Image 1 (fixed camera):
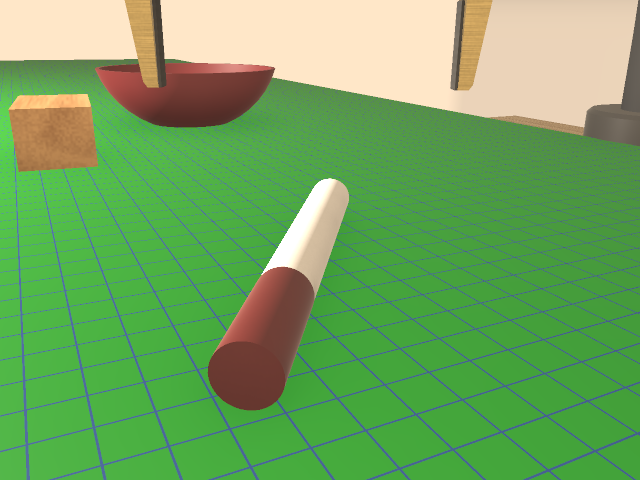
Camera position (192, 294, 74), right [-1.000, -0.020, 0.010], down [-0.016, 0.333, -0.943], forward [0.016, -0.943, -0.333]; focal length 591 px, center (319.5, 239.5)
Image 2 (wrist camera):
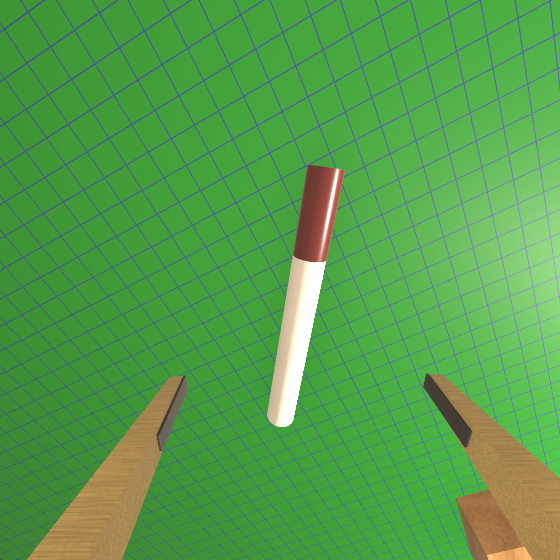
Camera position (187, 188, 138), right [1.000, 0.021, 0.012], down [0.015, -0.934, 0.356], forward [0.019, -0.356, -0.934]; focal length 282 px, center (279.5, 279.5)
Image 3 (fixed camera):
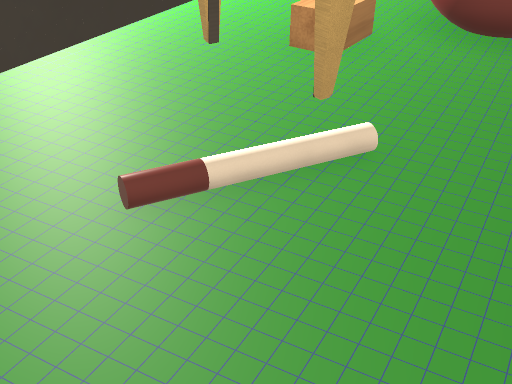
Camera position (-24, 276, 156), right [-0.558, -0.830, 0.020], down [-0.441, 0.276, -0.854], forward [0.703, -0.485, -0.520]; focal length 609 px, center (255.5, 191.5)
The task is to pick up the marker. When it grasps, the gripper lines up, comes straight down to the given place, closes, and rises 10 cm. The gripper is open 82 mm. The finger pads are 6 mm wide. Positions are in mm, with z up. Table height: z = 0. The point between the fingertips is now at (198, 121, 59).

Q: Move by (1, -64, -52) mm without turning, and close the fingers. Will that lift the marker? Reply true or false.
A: true

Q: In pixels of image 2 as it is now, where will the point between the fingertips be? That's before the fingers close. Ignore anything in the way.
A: (292, 408)

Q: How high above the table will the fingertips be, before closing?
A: 7 mm

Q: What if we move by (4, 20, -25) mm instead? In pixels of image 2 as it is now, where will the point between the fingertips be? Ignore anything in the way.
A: (313, 298)

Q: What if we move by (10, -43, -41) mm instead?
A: (313, 394)

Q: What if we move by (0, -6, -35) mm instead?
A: (298, 340)

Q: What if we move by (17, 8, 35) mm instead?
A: (402, 459)

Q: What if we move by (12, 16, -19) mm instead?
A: (334, 315)

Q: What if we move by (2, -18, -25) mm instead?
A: (304, 375)
